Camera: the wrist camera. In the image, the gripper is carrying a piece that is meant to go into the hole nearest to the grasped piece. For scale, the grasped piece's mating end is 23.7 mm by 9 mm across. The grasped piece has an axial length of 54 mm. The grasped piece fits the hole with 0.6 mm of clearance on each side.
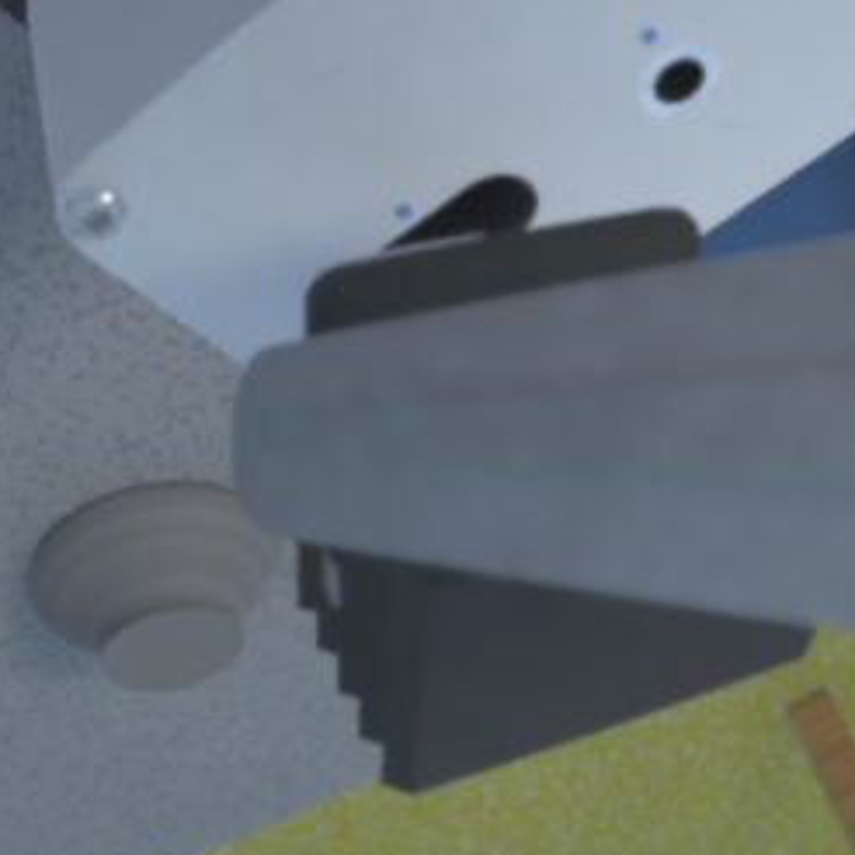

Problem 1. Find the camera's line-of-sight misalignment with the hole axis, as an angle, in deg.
46°
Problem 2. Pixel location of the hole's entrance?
[442, 248]
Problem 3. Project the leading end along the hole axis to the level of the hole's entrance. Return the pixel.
[389, 225]
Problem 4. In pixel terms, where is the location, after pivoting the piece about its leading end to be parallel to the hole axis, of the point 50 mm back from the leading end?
[574, 644]
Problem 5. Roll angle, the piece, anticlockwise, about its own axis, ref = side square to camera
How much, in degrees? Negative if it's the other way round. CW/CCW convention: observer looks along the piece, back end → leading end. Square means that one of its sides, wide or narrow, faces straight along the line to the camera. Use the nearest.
-30
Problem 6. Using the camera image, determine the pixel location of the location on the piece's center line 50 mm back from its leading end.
[627, 595]
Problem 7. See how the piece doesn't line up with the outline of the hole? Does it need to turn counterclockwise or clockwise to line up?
counterclockwise
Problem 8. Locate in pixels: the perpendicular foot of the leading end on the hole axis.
[466, 298]
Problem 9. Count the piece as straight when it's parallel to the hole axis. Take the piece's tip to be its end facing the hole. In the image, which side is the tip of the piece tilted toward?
Left
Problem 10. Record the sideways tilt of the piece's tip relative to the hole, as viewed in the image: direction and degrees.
Left, 7°
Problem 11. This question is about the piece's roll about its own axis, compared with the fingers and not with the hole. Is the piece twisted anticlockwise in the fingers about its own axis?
yes
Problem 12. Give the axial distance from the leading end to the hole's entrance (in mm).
9.1 mm
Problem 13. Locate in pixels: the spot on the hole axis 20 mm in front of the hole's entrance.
[497, 364]
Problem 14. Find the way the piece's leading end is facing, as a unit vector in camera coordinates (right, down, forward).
[-0.42, -0.66, 0.62]
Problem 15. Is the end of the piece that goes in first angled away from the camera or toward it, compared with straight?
away
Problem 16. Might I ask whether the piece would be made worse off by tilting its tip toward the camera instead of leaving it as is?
No
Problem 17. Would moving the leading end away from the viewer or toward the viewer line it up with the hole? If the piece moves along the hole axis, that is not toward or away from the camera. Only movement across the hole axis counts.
away
